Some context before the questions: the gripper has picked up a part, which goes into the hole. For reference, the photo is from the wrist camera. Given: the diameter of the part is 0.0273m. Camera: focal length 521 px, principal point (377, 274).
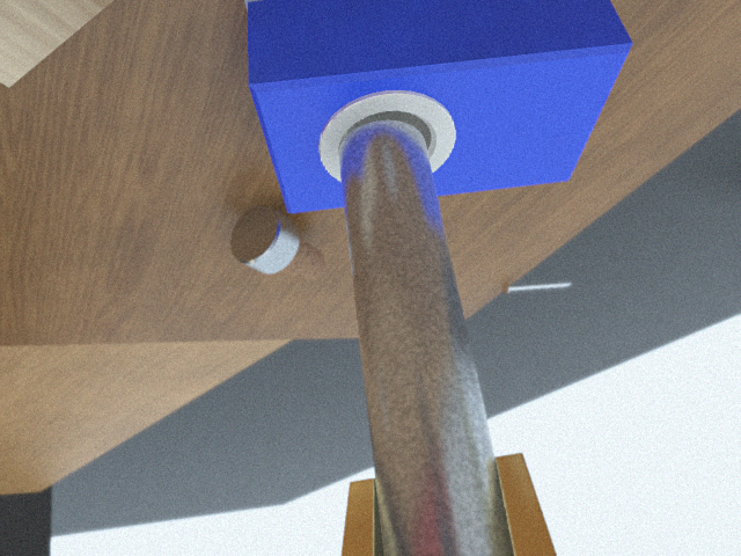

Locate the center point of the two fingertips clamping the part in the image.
(437, 478)
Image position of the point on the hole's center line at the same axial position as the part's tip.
(389, 156)
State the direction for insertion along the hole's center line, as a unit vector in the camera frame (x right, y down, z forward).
[-0.12, -0.87, 0.47]
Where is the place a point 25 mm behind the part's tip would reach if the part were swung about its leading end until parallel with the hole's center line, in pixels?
(393, 219)
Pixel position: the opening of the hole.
(387, 148)
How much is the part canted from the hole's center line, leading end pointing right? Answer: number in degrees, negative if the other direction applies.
0
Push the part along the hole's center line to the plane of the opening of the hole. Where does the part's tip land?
(380, 144)
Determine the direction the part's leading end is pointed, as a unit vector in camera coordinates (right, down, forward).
[-0.12, -0.87, 0.47]
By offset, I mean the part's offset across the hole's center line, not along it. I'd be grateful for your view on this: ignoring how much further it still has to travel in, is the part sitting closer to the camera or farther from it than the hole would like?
closer
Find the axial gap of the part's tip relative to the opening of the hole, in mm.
3.5
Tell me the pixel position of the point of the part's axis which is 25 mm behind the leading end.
(393, 219)
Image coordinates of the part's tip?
(382, 152)
